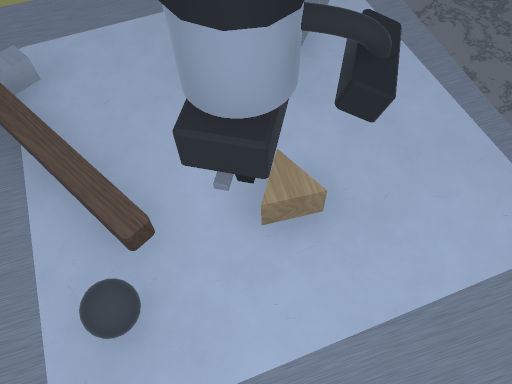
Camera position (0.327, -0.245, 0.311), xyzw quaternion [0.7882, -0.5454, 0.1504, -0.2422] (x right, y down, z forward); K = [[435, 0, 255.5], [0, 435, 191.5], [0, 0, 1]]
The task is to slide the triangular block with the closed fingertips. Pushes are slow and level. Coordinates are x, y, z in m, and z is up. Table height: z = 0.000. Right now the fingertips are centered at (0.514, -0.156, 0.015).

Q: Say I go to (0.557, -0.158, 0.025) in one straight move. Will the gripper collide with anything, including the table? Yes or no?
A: No
